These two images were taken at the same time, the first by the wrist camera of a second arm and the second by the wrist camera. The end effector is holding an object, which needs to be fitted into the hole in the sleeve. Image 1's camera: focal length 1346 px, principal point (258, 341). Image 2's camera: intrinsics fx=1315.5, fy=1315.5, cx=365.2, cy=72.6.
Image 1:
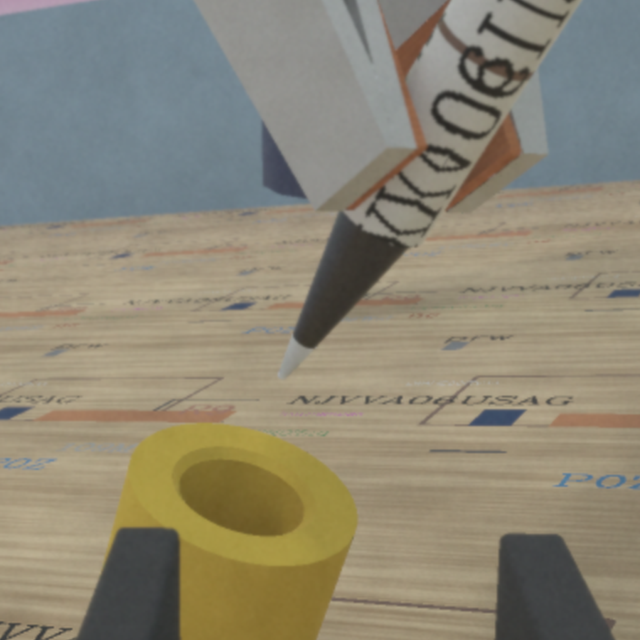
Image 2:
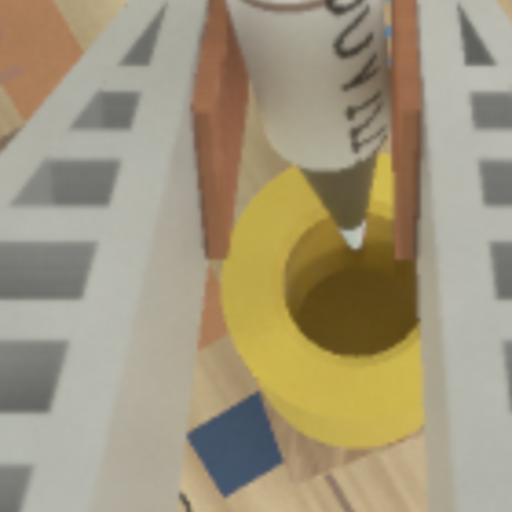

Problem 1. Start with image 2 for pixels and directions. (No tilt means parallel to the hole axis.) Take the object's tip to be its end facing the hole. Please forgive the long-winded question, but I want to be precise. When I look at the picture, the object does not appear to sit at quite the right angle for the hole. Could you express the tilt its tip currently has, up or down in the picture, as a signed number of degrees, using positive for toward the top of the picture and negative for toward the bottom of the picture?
-13°
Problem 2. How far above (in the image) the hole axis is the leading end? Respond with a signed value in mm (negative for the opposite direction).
0.5
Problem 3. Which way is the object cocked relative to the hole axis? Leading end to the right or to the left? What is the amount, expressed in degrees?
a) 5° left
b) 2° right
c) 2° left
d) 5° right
d
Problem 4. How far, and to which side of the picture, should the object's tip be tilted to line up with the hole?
5° to the left
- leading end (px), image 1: (281, 376)
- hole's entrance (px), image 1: (244, 489)
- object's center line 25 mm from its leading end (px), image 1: (359, 252)
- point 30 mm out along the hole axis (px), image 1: (294, 327)
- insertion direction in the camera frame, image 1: [-0.26, 0.85, 0.45]
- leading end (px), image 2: (355, 243)
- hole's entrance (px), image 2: (356, 280)
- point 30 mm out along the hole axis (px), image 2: (355, 232)
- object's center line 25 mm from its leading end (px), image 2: (335, 144)
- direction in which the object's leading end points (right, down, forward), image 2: [0.08, 0.54, 0.84]
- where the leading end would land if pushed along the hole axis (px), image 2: (356, 277)
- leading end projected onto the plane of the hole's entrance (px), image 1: (246, 491)
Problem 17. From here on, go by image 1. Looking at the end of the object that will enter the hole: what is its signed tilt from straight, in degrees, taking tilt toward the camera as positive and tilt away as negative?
-7°
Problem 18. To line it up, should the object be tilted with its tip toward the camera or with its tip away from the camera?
Tilt it 7° with its tip toward the camera.
